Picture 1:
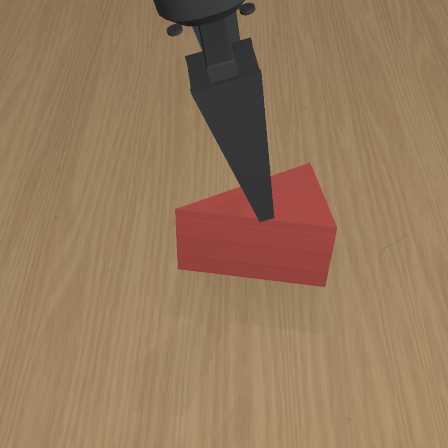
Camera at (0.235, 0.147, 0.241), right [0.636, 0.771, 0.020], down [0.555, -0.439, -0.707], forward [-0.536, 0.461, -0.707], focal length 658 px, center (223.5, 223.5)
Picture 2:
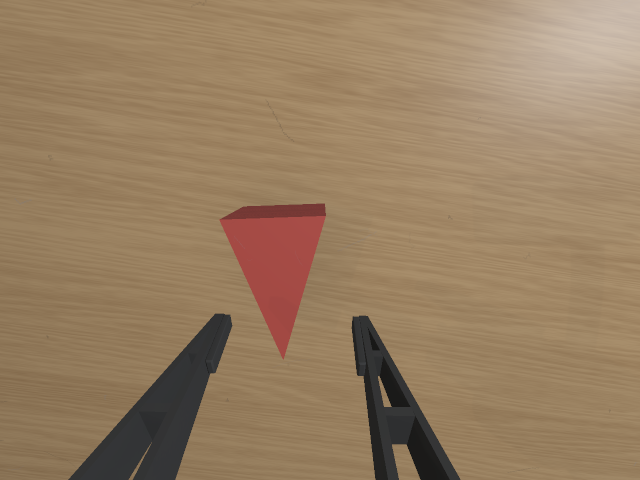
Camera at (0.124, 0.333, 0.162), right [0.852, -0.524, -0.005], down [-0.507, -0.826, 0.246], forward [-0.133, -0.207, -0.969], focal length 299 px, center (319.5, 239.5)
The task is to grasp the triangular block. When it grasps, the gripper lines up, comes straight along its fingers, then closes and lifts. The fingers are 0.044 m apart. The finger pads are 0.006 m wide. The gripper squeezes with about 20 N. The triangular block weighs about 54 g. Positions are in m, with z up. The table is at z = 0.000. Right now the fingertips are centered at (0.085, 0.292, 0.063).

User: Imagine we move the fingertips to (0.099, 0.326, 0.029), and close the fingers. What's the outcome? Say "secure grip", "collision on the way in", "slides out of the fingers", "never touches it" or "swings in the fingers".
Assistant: collision on the way in

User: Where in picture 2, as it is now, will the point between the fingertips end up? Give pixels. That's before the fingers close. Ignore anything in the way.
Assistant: (282, 208)

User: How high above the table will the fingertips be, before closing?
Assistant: 0.029 m
